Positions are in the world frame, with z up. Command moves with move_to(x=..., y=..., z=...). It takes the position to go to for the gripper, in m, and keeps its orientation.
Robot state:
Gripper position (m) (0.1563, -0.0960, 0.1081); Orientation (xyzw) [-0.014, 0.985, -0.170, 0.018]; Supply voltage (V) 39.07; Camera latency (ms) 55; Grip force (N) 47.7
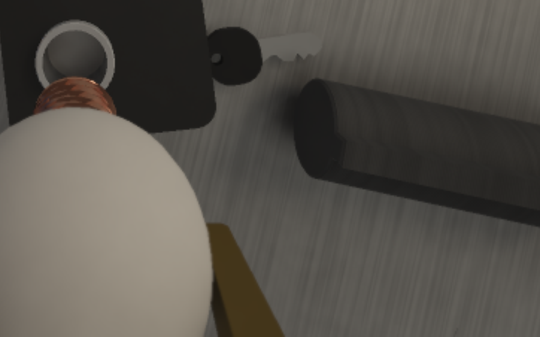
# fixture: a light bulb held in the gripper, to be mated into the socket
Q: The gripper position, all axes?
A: (0.1563, -0.0960, 0.1081)
